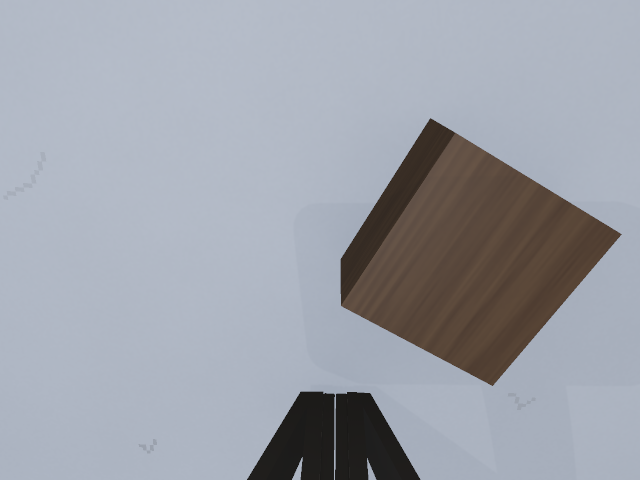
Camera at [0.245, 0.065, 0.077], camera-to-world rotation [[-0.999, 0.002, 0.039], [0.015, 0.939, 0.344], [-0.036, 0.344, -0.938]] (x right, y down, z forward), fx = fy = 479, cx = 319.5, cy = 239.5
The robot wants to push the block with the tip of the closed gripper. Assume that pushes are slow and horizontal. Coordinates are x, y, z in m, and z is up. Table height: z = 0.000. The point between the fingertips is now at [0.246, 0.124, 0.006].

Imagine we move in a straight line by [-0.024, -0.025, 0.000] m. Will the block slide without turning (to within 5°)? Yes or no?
No

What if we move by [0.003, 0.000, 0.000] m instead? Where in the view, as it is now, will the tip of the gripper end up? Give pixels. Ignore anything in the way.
[321, 410]
